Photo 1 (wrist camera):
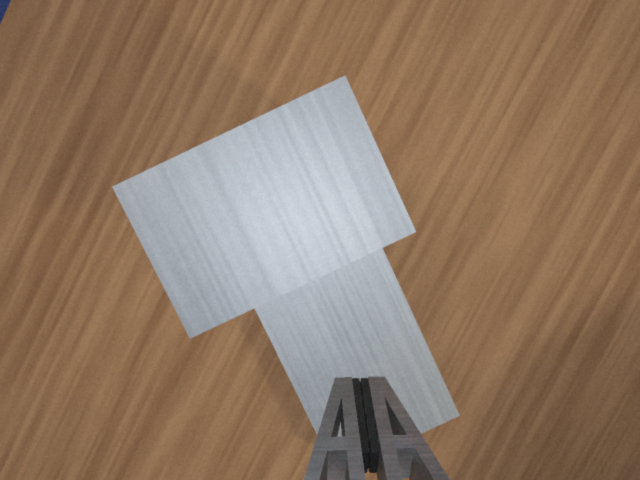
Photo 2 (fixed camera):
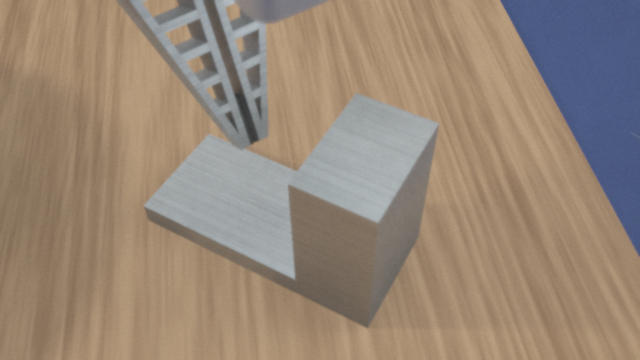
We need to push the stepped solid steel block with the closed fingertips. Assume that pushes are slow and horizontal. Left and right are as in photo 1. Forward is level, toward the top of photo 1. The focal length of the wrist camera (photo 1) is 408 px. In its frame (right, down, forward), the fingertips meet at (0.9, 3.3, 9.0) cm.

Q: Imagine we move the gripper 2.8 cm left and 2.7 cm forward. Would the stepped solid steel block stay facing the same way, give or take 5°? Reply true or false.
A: false

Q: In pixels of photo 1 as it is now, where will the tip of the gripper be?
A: (231, 268)

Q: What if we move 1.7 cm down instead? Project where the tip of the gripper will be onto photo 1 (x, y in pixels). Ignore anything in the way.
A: (351, 360)
